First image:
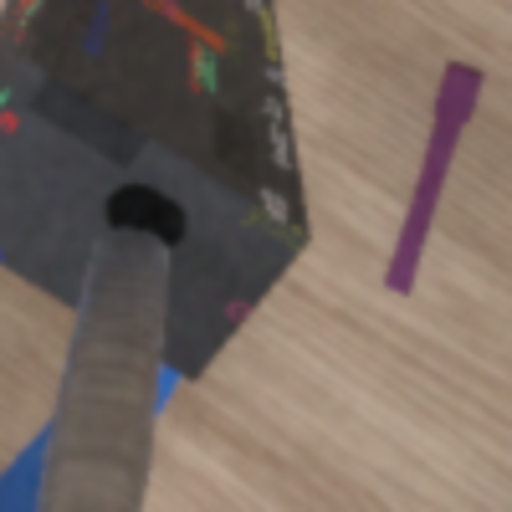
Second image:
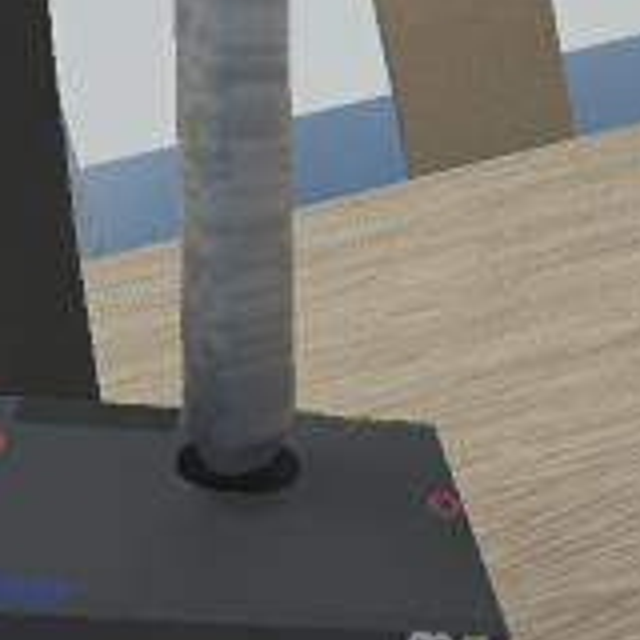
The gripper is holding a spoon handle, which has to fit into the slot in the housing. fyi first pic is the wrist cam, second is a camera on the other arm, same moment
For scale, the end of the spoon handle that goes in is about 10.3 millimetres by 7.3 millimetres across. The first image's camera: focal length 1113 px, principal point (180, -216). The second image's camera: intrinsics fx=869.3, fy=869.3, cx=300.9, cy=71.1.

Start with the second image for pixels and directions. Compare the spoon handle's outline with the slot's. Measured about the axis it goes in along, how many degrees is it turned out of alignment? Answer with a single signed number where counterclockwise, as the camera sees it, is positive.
+30 degrees

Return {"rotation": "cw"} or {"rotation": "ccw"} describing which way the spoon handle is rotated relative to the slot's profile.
{"rotation": "ccw"}

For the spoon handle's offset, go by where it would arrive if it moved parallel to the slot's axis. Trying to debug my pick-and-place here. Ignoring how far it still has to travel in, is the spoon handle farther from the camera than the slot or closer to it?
Closer

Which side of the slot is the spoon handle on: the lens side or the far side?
the lens side

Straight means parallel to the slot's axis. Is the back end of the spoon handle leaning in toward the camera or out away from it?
away

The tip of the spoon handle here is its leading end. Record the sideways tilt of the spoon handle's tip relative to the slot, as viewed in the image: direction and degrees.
Right, 6°

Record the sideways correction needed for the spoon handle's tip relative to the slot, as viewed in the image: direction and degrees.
Left, 6°
